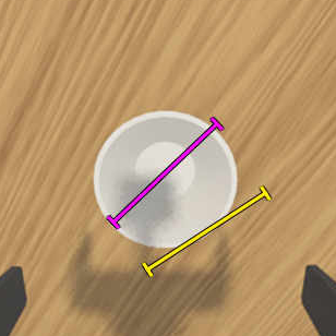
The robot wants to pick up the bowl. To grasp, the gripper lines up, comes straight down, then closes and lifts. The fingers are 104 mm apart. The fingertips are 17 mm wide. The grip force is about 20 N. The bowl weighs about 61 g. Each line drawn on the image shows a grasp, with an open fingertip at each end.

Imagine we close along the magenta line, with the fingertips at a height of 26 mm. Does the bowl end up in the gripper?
Yes.
